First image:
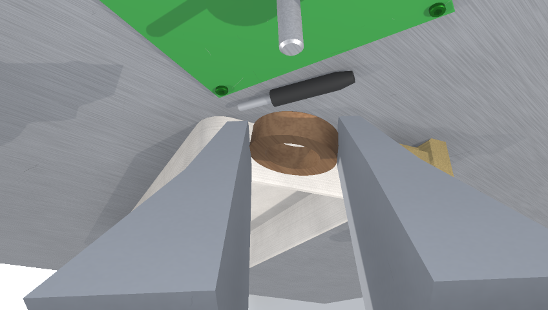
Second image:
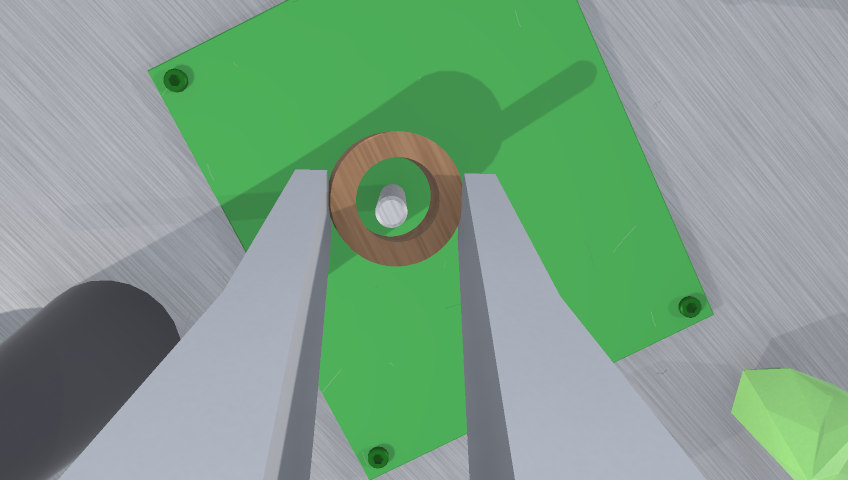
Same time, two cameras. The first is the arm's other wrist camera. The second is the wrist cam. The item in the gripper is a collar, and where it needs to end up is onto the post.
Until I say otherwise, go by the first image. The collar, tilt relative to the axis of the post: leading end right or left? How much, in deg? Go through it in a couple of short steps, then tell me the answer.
Leading end at (295, 133)
10 mm back along its center line: (290, 169)
If it were straight, that would be at (298, 169)
The difference has a component of 7.4 px left
At about 4.11 px/mm, that's 7.4 / 4.11 = 1.8 mm
Its tail end leans asin(1.8 / 10) = 10° that way, so its leading end points right
=> Right, 10 degrees
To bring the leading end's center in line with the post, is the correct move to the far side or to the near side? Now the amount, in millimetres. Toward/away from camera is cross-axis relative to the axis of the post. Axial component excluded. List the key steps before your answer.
Leading end at (295, 133), post at (291, 49)
Gap along the axis ≈ 22.9 mm
Pushed straight on, it lands at (291, 61)
Its miss has a component of 12.1 px to the far side
Scale that way ≈ 2.38 px/mm
Offset = 12.1 / 2.38 = 5.1 mm
=> Near side, 5.1 mm
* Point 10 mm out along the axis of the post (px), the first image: (293, 80)
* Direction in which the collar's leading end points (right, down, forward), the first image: [0.15, -0.89, 0.44]
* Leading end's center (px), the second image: (391, 196)
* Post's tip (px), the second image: (391, 212)
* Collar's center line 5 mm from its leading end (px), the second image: (396, 199)
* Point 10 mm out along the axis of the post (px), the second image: (390, 217)
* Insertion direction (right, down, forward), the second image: [-0.04, -0.14, 0.99]
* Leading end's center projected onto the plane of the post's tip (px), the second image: (392, 187)
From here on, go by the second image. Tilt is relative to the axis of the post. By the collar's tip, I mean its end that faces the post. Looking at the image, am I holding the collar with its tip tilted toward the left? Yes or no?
Yes
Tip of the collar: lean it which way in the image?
Right
